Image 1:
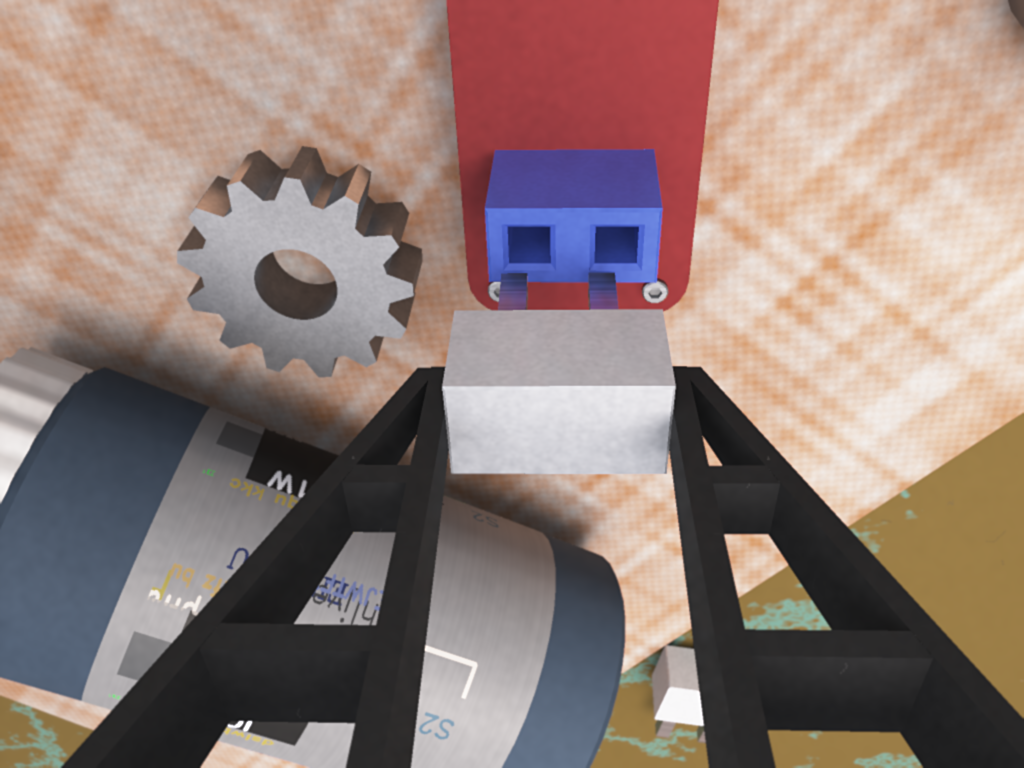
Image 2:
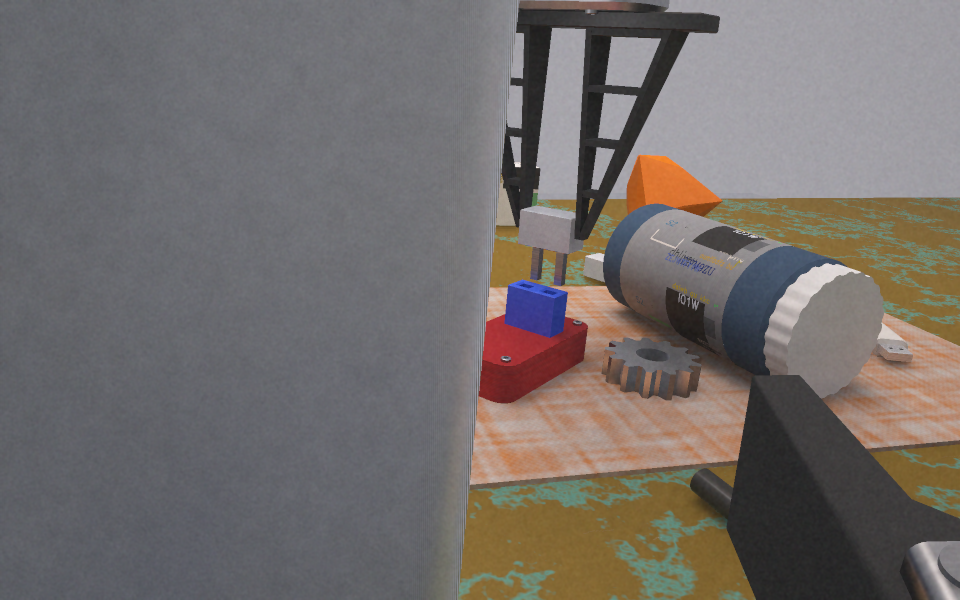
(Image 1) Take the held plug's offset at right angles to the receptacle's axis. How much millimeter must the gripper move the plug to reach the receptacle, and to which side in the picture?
1.9 mm to the right

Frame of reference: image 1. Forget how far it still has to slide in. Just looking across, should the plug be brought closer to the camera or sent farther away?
closer

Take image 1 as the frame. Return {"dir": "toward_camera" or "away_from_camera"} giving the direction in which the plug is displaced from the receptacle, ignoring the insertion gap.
{"dir": "away_from_camera"}

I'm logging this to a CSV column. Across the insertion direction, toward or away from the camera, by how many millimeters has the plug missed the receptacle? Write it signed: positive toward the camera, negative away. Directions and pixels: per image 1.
-4.3
